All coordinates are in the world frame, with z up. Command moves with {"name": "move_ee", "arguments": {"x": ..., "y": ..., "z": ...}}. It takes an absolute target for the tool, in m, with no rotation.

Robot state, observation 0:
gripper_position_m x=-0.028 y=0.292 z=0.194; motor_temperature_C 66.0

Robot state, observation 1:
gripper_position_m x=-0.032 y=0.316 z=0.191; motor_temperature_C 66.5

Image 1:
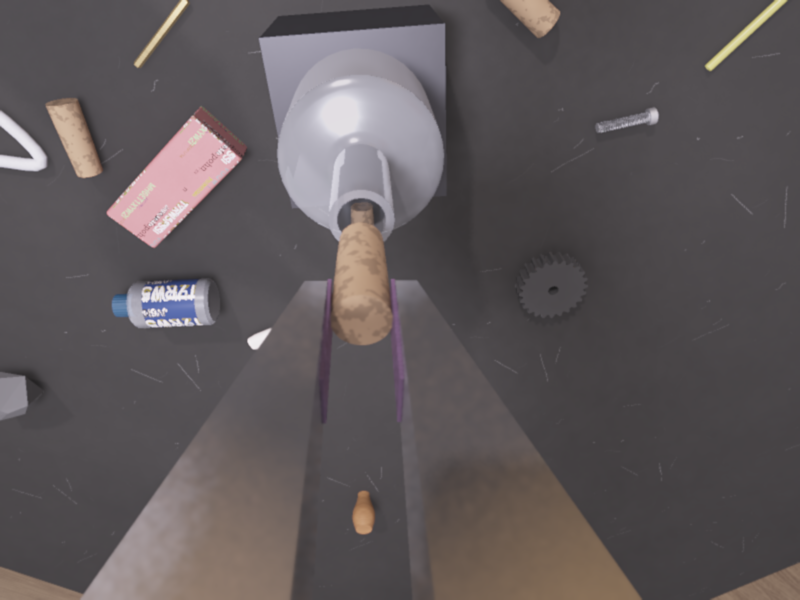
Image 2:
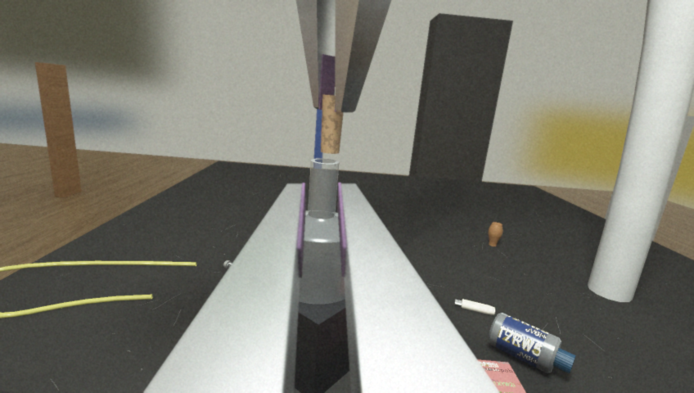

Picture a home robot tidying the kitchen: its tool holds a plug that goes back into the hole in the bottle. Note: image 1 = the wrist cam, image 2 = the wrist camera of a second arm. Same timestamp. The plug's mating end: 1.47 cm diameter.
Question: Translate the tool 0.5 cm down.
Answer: {"name": "move_ee", "arguments": {"x": -0.032, "y": 0.316, "z": 0.186}}
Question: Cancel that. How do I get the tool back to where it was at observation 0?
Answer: {"name": "move_ee", "arguments": {"x": -0.028, "y": 0.292, "z": 0.194}}
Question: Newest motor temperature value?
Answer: 66.5 C
